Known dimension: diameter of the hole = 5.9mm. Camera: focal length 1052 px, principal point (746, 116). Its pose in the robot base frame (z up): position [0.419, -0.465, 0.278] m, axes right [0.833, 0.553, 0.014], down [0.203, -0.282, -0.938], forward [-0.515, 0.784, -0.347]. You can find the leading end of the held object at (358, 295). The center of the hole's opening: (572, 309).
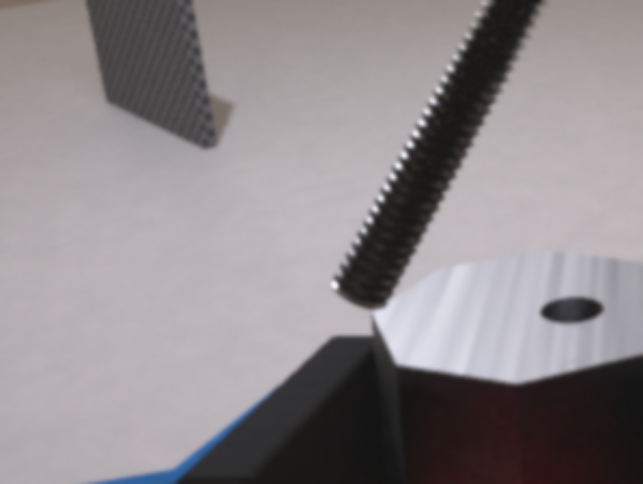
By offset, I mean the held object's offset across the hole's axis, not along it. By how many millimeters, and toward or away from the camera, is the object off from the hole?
6.1 mm toward the camera.
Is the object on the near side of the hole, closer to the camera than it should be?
Yes
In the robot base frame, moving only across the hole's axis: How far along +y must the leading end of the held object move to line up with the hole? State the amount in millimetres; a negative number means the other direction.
17.5
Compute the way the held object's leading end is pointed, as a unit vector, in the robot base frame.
[-0.24, -0.49, -0.84]
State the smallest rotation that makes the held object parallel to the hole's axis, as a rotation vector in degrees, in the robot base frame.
[25, -17, 3]
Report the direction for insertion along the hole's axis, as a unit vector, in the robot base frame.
[0.06, -0.08, -0.99]
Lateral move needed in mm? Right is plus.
17.9 mm
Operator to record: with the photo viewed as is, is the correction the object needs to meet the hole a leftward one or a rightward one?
Rightward
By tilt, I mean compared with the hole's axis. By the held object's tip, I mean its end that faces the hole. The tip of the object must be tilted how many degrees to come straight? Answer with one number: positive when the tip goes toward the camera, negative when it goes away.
-4°
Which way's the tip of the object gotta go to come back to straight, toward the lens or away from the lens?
Away
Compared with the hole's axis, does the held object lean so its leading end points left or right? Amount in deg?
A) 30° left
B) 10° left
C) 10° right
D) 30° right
A
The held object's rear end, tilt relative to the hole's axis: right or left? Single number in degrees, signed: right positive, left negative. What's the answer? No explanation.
30
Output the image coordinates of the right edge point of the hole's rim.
(603, 306)
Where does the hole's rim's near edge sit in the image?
(575, 323)
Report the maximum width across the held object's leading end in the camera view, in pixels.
61
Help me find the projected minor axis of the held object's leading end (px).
20
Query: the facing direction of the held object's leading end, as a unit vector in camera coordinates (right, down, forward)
[-0.48, 0.88, 0.03]
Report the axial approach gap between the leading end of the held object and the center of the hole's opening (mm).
6.0
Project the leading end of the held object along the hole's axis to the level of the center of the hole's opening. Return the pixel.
(364, 362)
